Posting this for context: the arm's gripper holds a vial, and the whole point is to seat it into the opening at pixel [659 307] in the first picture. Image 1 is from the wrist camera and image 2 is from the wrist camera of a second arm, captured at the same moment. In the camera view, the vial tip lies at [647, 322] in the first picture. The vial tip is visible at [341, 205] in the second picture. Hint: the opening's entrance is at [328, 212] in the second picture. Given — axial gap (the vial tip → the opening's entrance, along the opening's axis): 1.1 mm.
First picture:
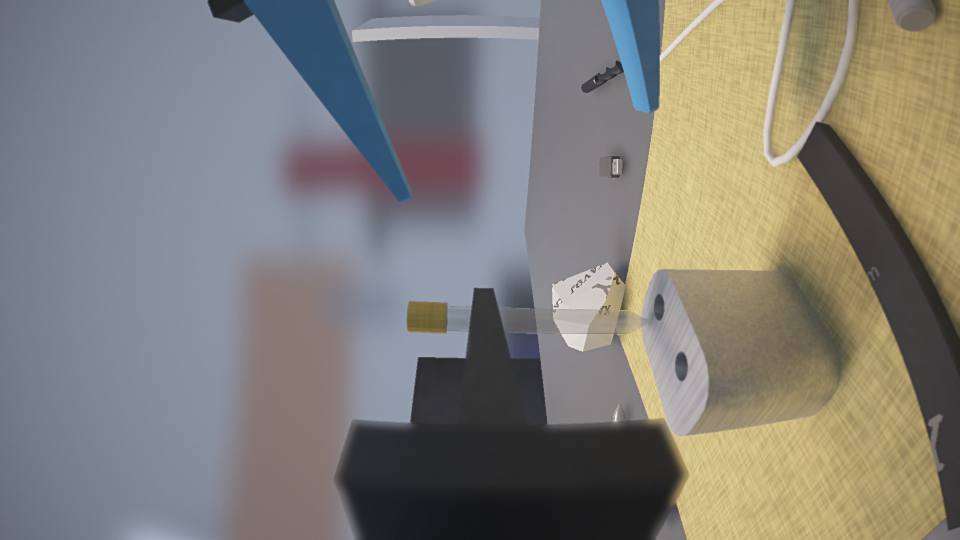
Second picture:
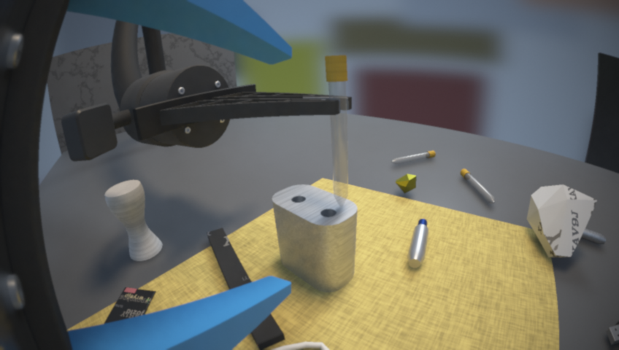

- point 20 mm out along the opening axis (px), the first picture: [602, 307]
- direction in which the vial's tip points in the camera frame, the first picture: [1.00, 0.03, 0.01]
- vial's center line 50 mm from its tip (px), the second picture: [338, 119]
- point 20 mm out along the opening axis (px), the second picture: [327, 180]
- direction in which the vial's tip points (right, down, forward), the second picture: [0.07, 0.91, 0.41]
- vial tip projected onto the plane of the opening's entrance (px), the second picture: [341, 207]
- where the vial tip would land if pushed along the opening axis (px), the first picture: [650, 322]
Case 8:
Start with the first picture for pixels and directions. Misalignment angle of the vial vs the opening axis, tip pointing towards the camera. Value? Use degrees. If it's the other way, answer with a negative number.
-1
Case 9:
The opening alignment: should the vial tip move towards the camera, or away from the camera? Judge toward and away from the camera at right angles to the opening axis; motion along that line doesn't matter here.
towards
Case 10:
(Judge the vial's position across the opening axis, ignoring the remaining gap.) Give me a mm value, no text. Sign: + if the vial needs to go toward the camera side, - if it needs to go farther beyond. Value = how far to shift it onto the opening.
8
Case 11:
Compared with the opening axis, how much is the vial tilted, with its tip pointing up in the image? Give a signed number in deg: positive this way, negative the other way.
-1
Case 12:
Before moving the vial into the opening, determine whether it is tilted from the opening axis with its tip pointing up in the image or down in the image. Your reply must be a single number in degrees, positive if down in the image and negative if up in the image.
1
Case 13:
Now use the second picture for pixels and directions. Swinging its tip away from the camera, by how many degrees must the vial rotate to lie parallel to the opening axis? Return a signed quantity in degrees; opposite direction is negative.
-1
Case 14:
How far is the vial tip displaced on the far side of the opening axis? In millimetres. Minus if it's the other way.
6
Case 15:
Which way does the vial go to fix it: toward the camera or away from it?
Toward the camera, 6 mm.
